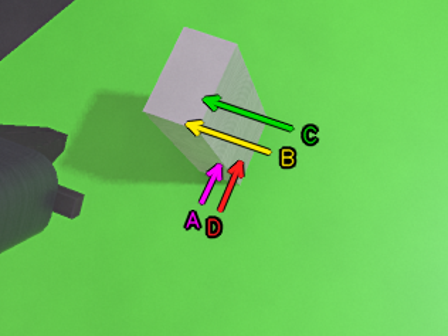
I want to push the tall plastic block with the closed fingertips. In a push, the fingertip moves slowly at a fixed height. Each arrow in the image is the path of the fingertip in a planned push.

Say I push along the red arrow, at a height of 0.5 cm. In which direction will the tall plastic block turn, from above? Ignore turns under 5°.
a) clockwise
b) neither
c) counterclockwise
c
